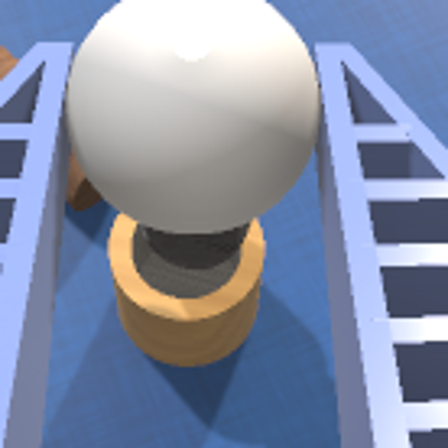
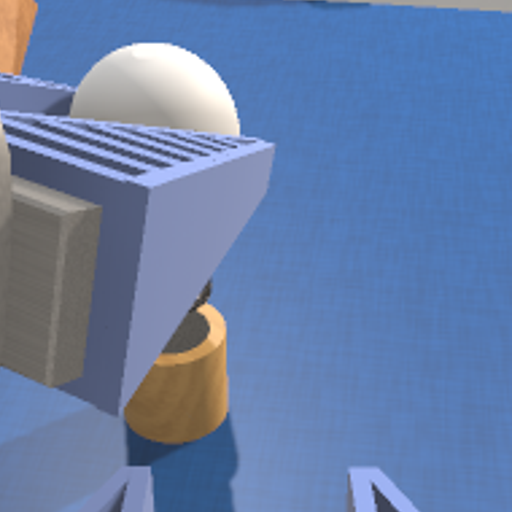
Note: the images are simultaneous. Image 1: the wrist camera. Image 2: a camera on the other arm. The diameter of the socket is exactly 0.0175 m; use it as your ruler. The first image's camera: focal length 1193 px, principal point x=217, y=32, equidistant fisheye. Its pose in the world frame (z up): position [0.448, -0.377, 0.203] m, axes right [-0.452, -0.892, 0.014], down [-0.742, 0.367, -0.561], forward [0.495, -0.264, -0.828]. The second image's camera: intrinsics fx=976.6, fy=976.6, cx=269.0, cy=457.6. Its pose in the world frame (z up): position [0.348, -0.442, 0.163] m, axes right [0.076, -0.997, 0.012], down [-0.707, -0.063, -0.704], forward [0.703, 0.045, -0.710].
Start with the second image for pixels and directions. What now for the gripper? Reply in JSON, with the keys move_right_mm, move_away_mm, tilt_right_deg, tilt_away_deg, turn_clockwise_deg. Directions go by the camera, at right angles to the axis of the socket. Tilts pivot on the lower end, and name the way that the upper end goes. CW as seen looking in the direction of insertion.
{"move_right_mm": -1.2, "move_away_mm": 0.7, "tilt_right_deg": 2, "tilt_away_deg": 2, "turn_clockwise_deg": 0}
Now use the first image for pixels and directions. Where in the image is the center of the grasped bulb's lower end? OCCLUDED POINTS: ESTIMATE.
x=195, y=219
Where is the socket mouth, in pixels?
x=186, y=247
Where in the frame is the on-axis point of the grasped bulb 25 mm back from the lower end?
x=193, y=147
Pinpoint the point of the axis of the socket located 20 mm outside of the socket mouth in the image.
x=185, y=190
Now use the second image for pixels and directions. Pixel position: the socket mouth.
x=169, y=329
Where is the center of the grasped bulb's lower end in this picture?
x=173, y=292
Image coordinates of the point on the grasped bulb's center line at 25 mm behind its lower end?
x=161, y=188
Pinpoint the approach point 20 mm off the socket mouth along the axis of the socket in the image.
x=164, y=250
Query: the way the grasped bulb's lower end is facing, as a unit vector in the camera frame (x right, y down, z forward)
[0.02, 0.67, 0.74]
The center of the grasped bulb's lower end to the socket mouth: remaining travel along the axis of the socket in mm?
10.0 mm
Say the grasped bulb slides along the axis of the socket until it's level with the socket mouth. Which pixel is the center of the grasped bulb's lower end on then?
x=175, y=330
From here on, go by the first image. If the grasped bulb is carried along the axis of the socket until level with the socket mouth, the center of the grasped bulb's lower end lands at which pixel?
x=195, y=246
